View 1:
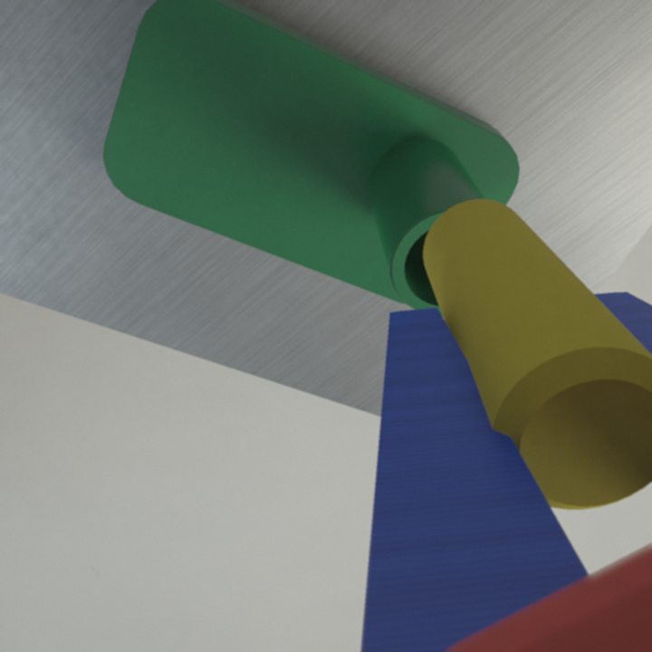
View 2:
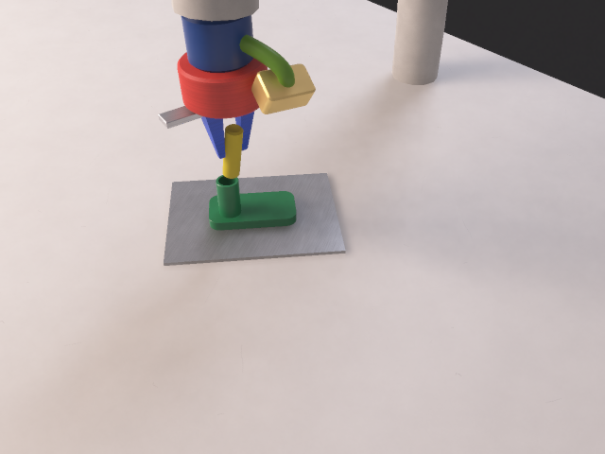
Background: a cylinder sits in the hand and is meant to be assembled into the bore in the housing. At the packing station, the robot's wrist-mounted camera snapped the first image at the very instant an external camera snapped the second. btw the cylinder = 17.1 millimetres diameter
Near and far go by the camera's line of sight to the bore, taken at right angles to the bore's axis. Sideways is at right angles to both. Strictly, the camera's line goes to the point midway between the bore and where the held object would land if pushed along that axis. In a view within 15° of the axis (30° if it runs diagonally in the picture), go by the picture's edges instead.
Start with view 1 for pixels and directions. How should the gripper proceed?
Tilt the cylinder's back end 10° away from the camera, pivoting on its leading end. Move the cylinder 4.8 mm left and 9.7 mm away from the camera. Then slide it straight in.

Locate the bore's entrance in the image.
(451, 265)

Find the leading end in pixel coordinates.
(474, 247)

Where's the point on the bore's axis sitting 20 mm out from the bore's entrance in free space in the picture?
(476, 322)

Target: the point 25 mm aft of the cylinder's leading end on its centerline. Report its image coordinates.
(509, 305)

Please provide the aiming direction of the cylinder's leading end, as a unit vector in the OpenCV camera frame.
[0.01, -0.40, 0.92]

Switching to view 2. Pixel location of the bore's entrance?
(227, 180)

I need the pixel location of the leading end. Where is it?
(231, 174)

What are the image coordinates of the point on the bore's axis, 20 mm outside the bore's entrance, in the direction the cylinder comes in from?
(225, 164)

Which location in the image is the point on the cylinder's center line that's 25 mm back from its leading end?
(232, 154)

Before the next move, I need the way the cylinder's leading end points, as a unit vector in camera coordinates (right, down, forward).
[-0.14, 0.69, 0.71]

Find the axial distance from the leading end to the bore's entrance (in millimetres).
13.9

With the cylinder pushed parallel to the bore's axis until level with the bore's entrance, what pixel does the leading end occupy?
(232, 185)

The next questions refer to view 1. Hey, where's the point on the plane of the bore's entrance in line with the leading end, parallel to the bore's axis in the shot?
(456, 213)
